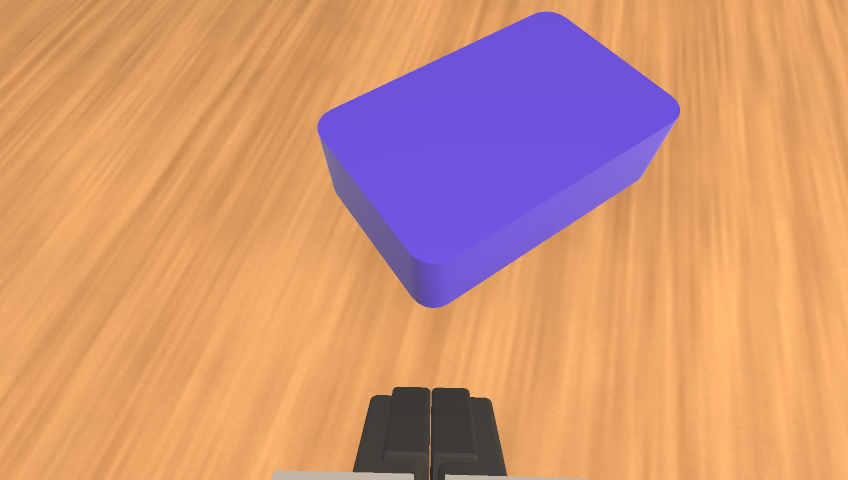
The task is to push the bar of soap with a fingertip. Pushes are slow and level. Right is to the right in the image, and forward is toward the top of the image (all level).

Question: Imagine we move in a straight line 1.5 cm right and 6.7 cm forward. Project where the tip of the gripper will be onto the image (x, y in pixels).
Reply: (478, 197)

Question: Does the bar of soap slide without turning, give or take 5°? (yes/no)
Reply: no

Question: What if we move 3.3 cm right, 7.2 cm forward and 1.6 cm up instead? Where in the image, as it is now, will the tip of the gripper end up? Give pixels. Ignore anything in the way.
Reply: (546, 149)

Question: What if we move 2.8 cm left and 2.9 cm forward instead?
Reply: (321, 314)
